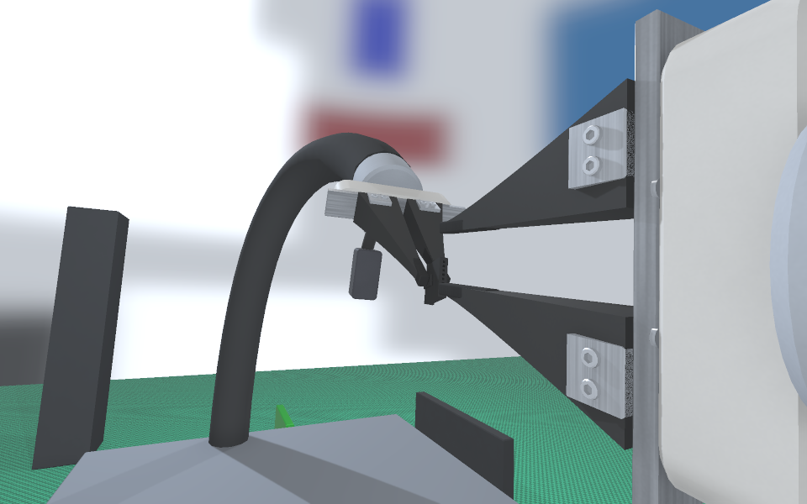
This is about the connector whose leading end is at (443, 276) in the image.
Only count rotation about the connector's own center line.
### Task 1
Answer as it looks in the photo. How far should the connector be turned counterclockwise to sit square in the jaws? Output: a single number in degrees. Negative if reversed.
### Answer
5

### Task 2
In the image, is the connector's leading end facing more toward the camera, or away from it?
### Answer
Toward
